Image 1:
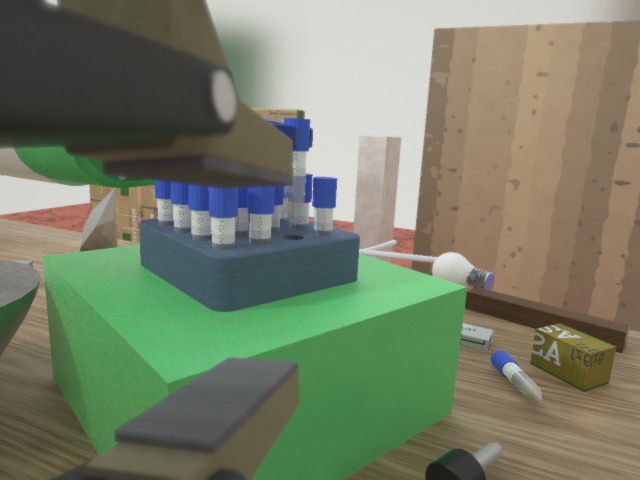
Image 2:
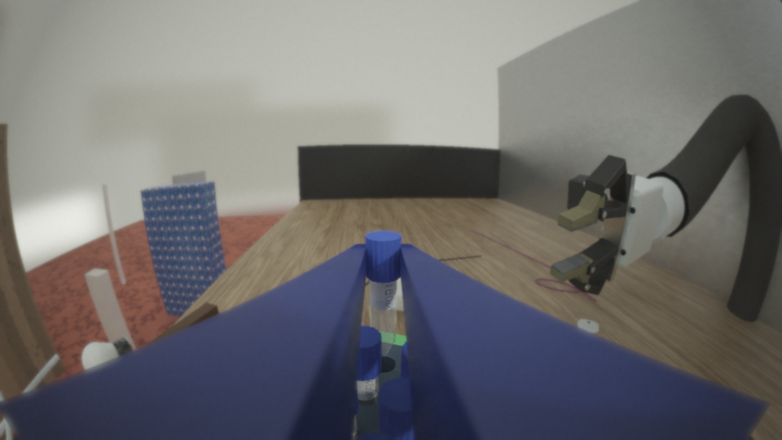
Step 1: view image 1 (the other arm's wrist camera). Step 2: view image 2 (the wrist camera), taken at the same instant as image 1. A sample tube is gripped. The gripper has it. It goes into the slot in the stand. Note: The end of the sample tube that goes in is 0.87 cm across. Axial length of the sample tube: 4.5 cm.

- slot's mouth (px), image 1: (293, 237)
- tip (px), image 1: (293, 226)
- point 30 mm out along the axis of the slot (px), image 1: (295, 168)
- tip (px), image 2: (383, 354)
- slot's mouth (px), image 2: (383, 364)
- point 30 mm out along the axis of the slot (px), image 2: (383, 295)
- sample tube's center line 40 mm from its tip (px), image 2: (383, 252)
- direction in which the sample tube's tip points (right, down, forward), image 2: [0.00, 0.97, 0.25]
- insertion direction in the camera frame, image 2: [0.00, 0.97, 0.25]
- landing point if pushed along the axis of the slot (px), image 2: (383, 364)
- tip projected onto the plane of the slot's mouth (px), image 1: (293, 237)
